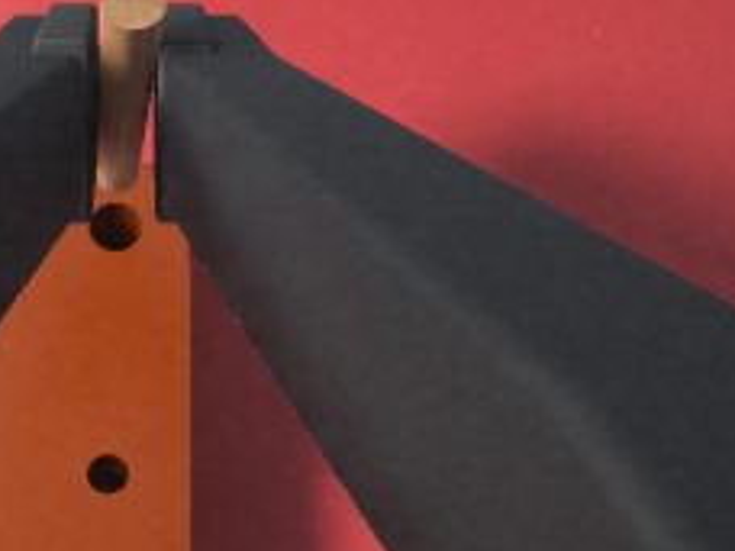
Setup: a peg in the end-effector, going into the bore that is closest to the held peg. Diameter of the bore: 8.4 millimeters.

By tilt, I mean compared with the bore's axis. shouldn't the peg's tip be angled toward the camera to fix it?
yes
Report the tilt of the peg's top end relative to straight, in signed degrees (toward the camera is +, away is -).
+8°
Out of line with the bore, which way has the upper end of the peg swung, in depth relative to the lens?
Toward the lens
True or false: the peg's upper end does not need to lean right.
true
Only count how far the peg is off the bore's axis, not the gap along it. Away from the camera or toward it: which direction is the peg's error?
Away from the camera.
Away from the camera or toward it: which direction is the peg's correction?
Toward the camera.
